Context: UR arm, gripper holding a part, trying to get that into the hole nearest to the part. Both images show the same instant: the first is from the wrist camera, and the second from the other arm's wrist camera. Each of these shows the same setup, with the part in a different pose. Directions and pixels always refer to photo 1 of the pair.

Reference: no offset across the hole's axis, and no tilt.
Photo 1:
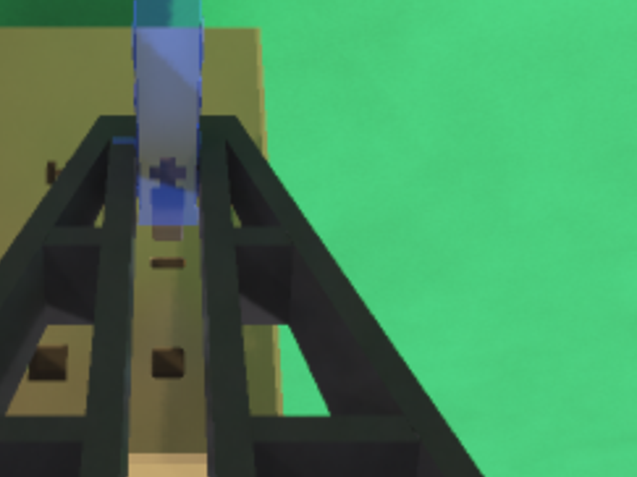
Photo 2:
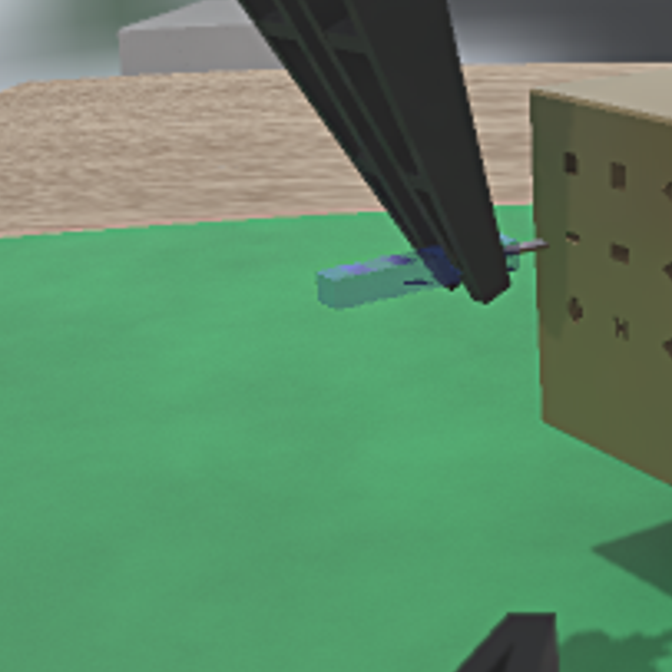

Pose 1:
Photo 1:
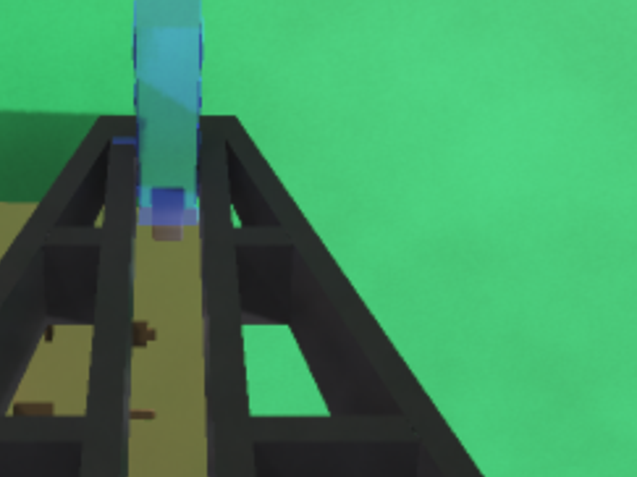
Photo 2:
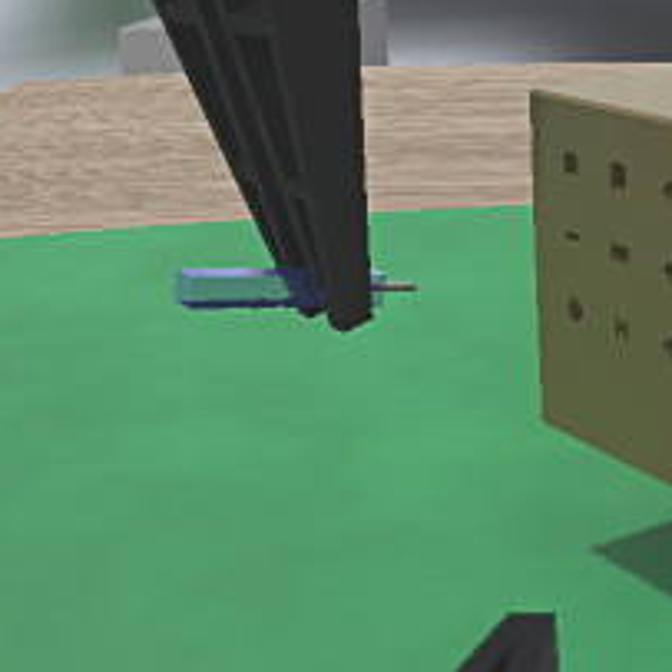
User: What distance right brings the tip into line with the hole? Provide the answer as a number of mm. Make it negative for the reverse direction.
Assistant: -2

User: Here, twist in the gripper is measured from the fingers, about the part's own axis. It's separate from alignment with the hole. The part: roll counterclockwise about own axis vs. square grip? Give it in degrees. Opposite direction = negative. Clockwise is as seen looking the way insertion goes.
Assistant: 0
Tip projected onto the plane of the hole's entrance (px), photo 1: (155, 395)

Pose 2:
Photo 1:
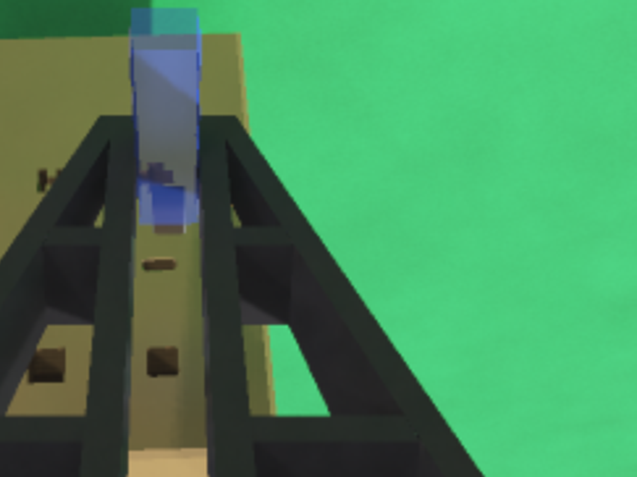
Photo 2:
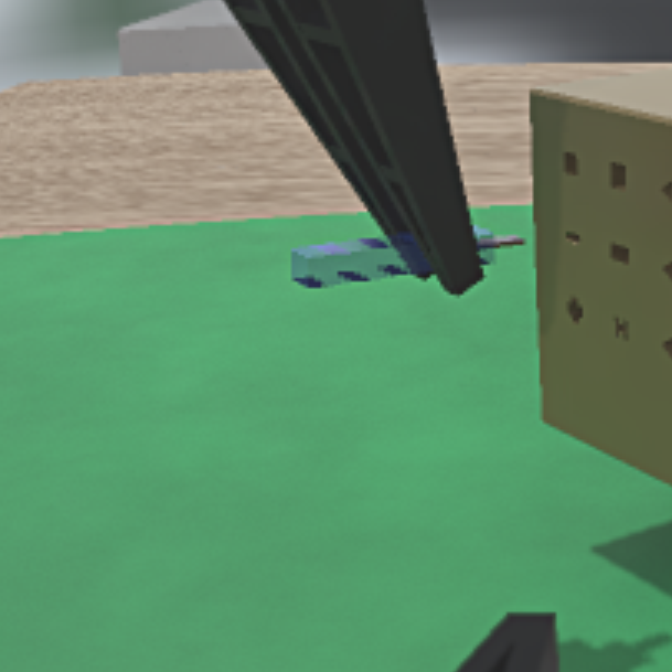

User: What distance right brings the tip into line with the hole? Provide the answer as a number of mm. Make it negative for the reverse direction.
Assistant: -1

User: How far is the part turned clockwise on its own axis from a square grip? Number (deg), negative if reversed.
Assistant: 0
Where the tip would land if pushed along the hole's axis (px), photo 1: (169, 272)

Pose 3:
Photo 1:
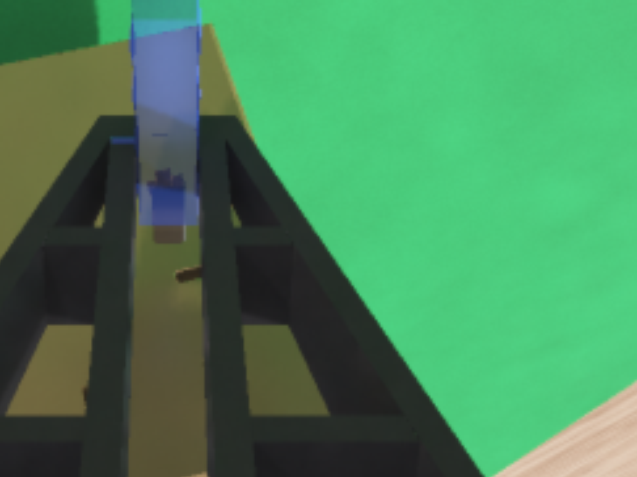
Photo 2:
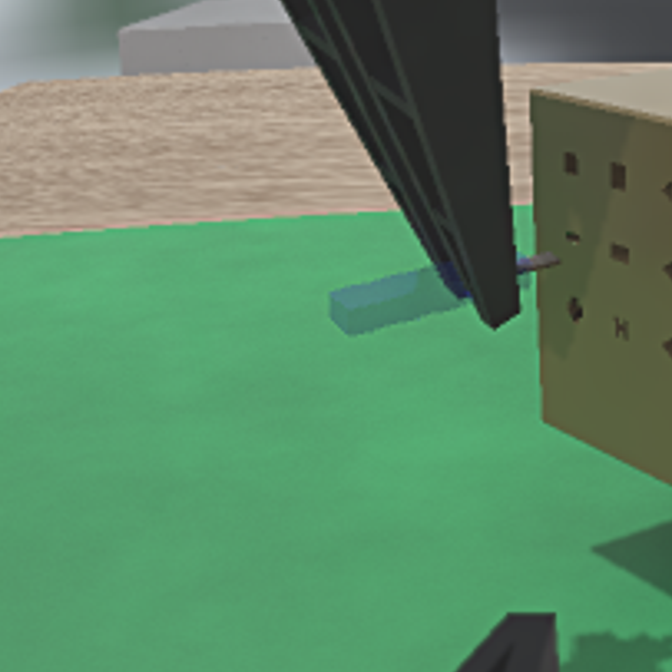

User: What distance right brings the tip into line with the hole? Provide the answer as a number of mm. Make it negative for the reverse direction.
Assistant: 3

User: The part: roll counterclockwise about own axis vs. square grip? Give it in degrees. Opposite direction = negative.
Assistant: 0
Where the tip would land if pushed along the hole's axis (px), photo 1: (169, 262)

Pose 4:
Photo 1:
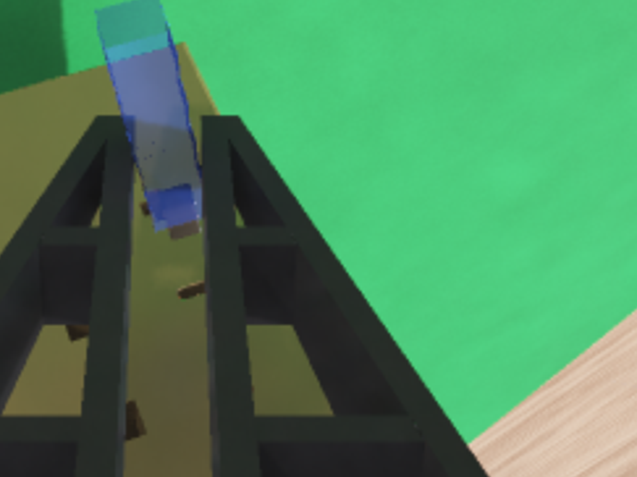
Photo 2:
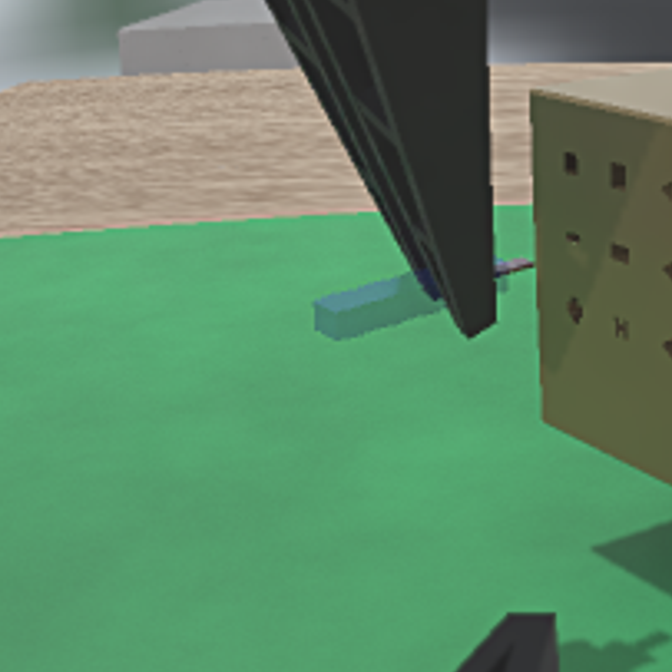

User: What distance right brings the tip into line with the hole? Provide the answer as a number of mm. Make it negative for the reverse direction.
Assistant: 1

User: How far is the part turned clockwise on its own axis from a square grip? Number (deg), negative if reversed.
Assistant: -14
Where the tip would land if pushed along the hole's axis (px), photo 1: (184, 274)

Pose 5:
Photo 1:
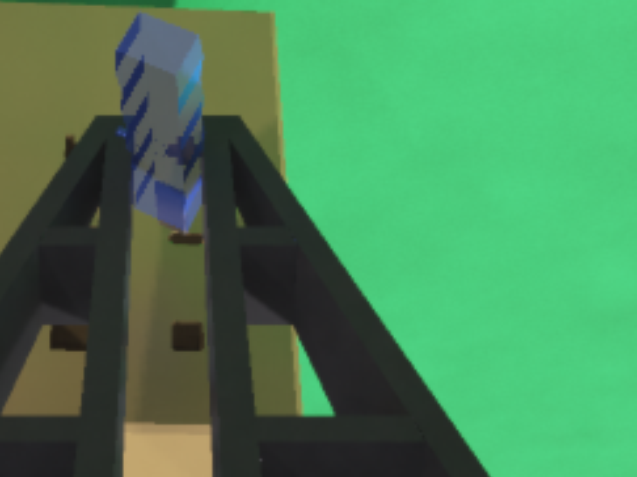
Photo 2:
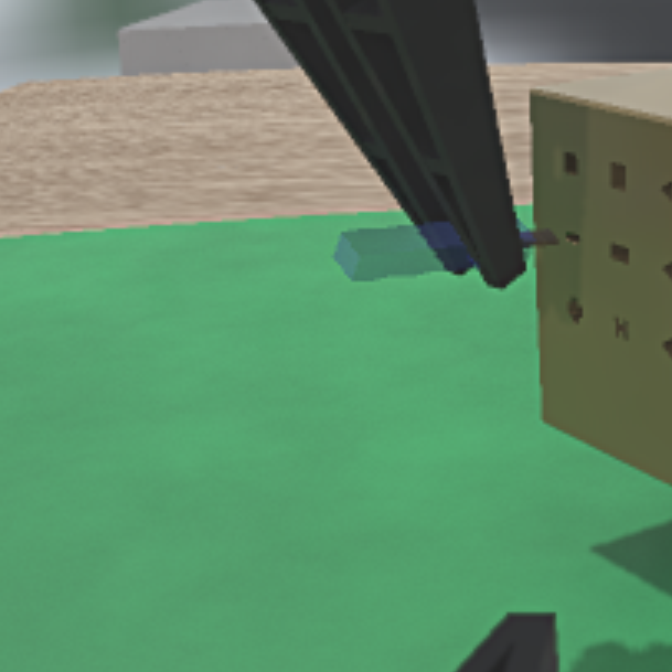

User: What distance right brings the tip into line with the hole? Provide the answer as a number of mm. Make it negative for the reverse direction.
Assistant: 2

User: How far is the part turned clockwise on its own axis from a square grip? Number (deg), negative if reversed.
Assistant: 26
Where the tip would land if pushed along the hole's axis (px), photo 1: (170, 248)
